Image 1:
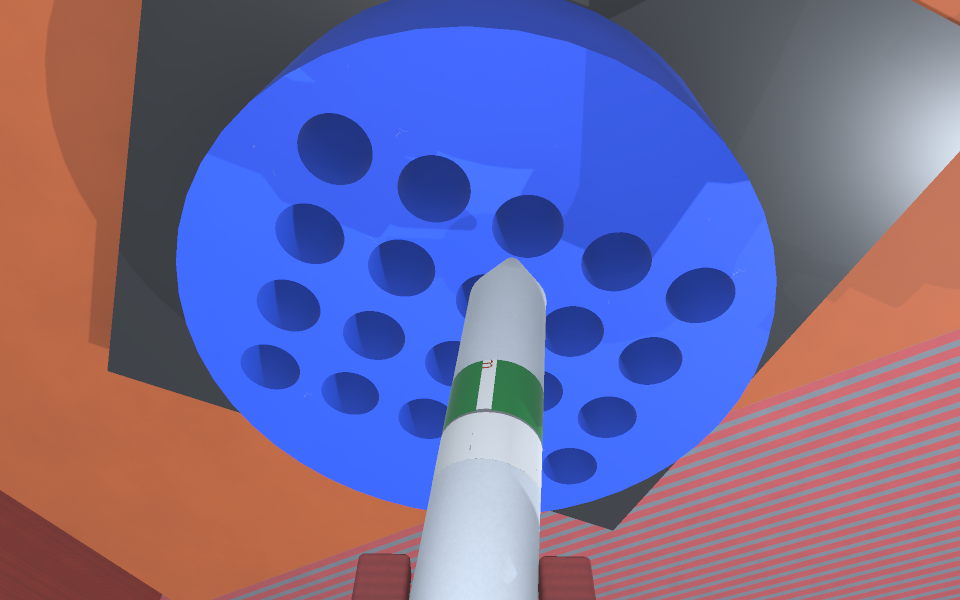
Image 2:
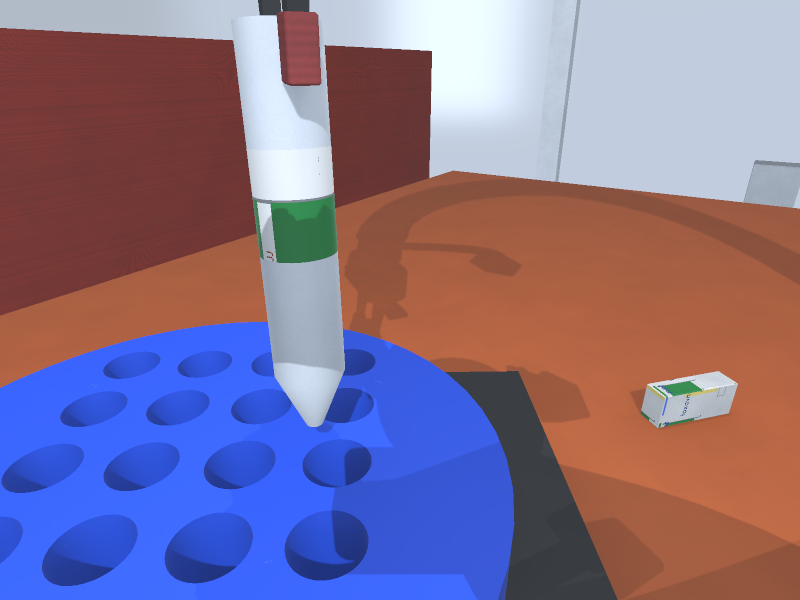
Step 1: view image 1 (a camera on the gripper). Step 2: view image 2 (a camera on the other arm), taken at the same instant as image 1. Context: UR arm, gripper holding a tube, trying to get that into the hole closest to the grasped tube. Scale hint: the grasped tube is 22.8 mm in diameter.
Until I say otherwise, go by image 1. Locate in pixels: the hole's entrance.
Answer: (527, 227)
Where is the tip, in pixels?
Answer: (511, 265)
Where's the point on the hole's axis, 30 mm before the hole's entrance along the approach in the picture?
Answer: (528, 276)
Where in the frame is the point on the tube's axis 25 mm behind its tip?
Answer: (506, 310)
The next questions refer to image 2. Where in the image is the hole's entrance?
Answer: (337, 461)
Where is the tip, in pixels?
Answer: (314, 422)
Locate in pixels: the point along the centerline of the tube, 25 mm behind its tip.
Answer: (308, 356)
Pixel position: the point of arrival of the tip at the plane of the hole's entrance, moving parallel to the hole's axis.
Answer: (317, 457)
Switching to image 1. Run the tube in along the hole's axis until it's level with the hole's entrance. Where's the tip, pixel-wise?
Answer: (512, 241)
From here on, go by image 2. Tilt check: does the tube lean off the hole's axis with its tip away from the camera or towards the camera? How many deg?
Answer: 2° towards
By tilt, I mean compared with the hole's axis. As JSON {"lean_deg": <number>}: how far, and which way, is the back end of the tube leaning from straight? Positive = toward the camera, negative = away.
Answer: {"lean_deg": -2}
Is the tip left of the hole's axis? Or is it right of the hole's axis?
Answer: Left
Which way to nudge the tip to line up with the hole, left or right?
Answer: Right
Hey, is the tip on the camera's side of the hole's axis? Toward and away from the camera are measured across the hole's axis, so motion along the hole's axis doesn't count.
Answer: No
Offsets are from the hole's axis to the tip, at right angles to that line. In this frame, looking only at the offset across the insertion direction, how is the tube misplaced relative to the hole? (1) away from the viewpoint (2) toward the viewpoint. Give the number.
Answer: 1
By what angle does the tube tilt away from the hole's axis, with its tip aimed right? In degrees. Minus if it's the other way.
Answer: 0
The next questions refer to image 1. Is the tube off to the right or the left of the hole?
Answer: It's off to the left.
